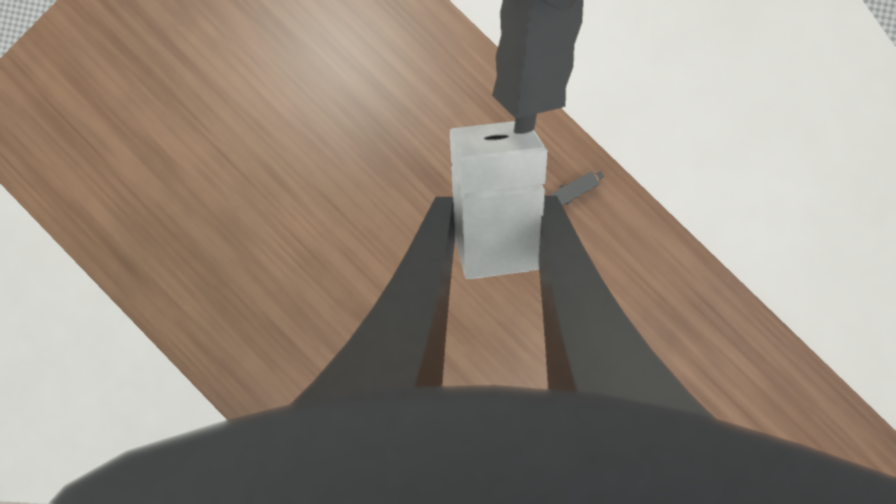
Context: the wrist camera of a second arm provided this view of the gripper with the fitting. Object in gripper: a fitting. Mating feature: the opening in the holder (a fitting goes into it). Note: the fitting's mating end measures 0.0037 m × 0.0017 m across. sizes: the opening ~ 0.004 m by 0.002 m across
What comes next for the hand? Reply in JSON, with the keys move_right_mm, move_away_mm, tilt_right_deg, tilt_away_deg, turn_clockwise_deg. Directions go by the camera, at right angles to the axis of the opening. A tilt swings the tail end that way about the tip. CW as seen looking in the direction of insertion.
{"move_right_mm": -4.2, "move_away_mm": 0.1, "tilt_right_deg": -5, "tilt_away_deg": 7, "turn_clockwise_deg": 16}

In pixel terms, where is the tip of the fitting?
x=524, y=130

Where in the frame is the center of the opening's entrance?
x=496, y=137

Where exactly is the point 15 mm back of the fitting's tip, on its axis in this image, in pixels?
x=538, y=31

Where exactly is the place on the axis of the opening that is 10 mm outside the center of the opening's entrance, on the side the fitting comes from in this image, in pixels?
x=496, y=72

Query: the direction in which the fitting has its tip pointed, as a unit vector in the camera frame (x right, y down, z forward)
[-0.01, 0.70, 0.71]

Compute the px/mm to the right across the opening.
6.5

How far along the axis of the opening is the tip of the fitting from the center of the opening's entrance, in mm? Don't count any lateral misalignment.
1.2 mm

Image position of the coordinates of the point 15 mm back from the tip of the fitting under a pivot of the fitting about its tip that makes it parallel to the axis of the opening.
x=528, y=26

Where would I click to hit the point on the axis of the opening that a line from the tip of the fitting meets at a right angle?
x=496, y=130

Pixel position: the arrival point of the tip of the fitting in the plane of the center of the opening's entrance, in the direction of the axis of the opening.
x=523, y=137
